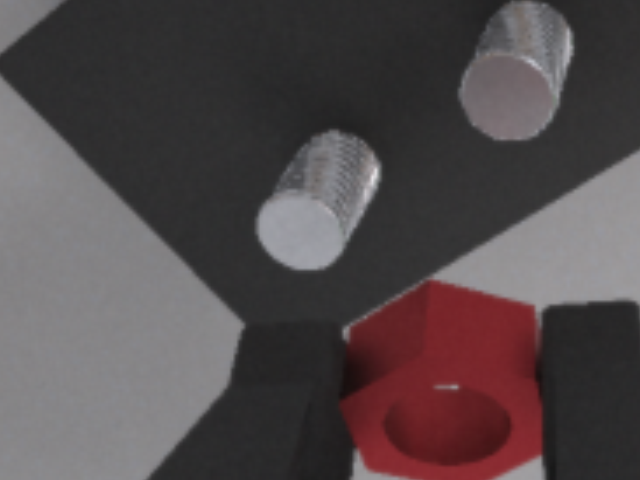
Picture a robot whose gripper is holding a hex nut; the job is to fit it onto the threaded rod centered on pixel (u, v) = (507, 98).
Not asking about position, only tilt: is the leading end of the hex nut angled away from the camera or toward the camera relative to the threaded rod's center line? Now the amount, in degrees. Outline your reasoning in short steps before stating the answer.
Leading end at [452, 349]
10 mm back along its center line: [447, 441]
If it were straight, that would be at [428, 422]
The difference has a component of 14.9 px away from the camera
At about 9.43 px/mm, that's 14.9 / 9.43 = 1.6 mm
Its rear end leans asin(1.6 / 10) = 9° that way, so its leading end points toward the camera
=> Toward, 9°
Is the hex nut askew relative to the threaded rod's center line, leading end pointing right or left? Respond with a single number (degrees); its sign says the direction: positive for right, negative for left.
-11
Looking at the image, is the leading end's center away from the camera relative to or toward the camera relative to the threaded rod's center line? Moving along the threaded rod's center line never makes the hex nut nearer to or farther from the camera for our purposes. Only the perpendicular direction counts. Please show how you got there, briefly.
Leading end at [452, 349], threaded rod at [507, 98]
Gap along the axis ≈ 23.2 mm
Pushed straight on, it lands at [495, 219]
Its miss has a component of 117.5 px away from the camera
Scale that way ≈ 8.59 px/mm
Offset = 117.5 / 8.59 = 13.7 mm
=> Away
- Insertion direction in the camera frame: [0.09, -0.48, 0.87]
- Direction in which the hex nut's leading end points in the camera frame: [-0.05, -0.66, 0.75]
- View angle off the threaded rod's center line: 26°
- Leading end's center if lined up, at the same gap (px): [463, 212]
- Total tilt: 15°
